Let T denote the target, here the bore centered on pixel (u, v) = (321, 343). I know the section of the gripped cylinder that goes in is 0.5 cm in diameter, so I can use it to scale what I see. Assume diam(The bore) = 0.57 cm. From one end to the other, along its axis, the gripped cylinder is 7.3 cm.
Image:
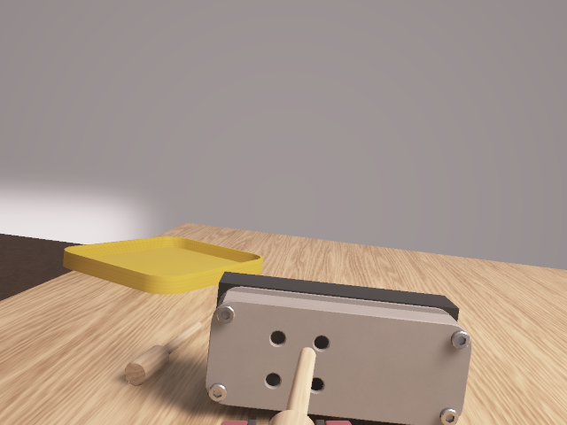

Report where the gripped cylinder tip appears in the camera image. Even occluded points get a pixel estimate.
x=307, y=354
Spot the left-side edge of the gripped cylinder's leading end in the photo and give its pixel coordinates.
x=301, y=355
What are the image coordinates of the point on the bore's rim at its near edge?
x=320, y=336
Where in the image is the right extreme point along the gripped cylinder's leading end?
x=313, y=354
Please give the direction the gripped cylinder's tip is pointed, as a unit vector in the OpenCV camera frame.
[0.11, -0.06, 0.99]
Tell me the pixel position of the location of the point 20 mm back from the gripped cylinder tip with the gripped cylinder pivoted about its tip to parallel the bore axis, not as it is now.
x=310, y=383
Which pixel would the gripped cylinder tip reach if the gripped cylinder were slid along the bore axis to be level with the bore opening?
x=302, y=312
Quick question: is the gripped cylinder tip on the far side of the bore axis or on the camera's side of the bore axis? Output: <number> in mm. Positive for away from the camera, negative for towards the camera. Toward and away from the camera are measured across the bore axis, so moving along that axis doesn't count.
-13.3
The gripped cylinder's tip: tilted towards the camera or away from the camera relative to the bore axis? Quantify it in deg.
3° away
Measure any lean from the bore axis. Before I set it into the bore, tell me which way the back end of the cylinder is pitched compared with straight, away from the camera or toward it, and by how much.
Toward the camera by 3°
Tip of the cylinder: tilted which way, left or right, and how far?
6° to the right
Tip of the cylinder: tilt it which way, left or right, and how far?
6° to the left
